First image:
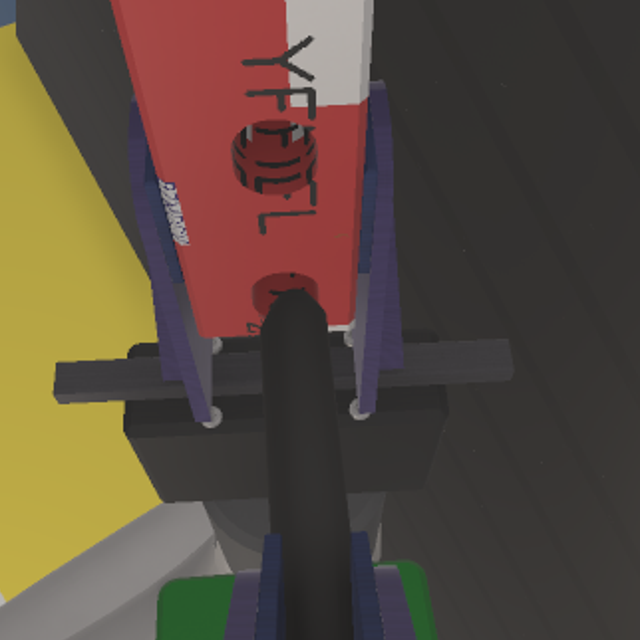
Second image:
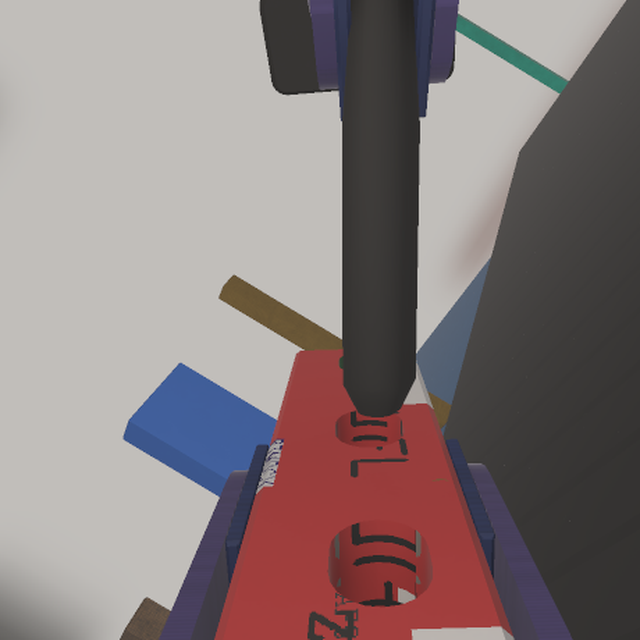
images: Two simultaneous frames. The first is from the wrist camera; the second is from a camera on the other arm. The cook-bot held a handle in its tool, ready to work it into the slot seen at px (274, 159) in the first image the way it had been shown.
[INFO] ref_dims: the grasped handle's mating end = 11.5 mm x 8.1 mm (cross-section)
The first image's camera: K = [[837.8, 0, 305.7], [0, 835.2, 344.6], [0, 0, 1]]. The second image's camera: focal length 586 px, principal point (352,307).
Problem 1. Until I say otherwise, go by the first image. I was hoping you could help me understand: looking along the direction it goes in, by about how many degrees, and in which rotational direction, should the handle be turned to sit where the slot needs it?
29° counterclockwise
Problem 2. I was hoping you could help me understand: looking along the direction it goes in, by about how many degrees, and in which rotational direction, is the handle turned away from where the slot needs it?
29° clockwise
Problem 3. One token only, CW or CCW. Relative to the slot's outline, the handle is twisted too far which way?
CW
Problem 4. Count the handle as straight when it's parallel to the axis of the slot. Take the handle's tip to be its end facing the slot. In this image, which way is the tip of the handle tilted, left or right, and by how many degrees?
Left, 2 degrees
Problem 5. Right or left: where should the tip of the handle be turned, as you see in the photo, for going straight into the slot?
right
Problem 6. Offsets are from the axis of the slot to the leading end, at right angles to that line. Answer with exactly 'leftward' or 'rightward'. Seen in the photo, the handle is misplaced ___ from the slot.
rightward
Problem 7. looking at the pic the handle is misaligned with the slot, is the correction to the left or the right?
to the left
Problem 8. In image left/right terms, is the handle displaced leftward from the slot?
No
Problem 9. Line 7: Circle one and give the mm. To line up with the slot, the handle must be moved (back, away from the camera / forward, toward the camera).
Forward, toward the camera, 18.4 mm
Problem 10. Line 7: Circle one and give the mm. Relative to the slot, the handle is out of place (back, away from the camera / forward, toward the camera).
Back, away from the camera, 18.4 mm
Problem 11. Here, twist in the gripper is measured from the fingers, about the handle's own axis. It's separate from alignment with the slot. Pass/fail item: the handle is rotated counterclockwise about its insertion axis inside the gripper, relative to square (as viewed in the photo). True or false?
False
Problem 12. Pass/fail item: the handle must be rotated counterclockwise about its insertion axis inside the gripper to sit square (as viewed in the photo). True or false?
True
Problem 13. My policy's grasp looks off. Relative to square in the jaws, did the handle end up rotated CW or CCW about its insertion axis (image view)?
CW
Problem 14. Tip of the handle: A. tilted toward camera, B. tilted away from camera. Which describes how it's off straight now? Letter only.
B
